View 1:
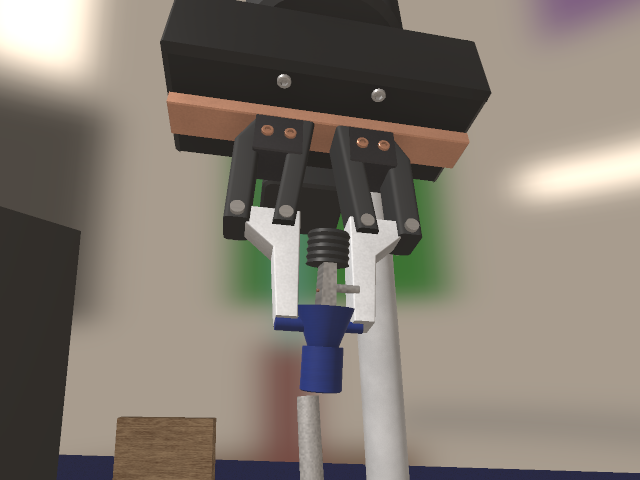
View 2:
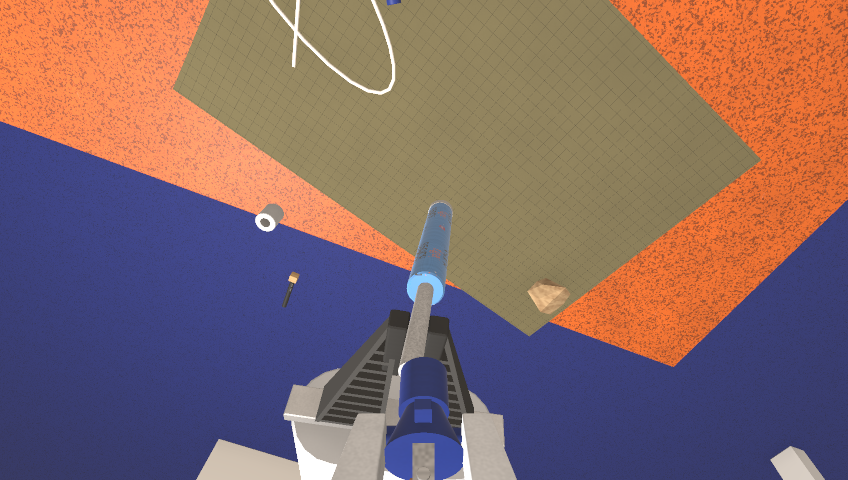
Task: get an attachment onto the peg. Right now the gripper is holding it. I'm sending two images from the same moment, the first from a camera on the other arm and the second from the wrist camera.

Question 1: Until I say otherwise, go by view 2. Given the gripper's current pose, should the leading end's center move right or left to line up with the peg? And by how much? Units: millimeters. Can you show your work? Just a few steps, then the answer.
Leading end at (423, 372), peg at (409, 372)
Gap along the axis ≈ 1.3 mm
Pushed straight on, it lands at (424, 369)
Its miss has a component of 14.1 px right
Scale that way ≈ 3.9 px/mm
Offset = 14.1 / 3.9 = 3.6 mm
Answer: 3.6 mm left

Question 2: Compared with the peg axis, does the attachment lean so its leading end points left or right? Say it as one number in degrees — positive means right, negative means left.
-7

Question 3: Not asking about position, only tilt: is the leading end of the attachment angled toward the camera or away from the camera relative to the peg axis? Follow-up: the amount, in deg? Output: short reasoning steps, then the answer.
If it were straight, the attachment would be seen about 38° from end-on
It's seen about 48° from end-on
Its tail end leans 48 - 38 = 10° away from the camera, so its leading end points toward the camera
Answer: 10° toward

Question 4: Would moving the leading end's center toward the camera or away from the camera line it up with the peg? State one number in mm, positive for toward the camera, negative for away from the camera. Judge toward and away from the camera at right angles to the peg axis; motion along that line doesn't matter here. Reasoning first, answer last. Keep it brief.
View 2: leading end at (423, 372), peg at (409, 372)
View 1: leading end at (320, 390), peg at (307, 396)
Let g be the gap along the axis, d the offset away from view 2's camera, and s the offset to the right in view 2
s ≈ 3.6 mm
In view 2 it looks -0.6 mm out along the axis: 0.62 g + 0.79 d - 0.02 s = -0.6
In view 1 it looks 1.2 mm out along the axis: 1.0 g + 0.05 d = 1.2
Solving: g = 1.3 mm, d = -1.7 mm
Answer: -1.7
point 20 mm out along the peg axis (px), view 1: (304, 322)
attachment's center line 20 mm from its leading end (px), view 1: (324, 317)
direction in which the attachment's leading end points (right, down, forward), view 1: [-0.06, 0.97, -0.24]
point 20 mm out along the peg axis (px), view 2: (397, 431)
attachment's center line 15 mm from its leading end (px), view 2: (423, 425)
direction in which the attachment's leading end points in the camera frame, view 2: [0.00, -0.51, 0.86]
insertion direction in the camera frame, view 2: [0.09, -0.34, 0.94]
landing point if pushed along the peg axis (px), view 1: (320, 395)

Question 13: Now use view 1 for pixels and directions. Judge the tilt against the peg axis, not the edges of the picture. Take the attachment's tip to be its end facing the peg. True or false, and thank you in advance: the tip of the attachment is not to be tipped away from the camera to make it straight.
True

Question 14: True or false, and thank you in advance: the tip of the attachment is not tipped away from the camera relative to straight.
False
